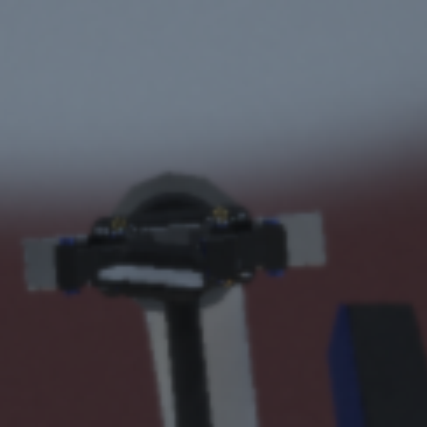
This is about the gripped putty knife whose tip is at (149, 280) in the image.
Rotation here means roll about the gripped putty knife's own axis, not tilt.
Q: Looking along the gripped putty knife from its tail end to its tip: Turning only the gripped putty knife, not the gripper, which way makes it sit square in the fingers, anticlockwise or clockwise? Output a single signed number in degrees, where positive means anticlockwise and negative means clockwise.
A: -10
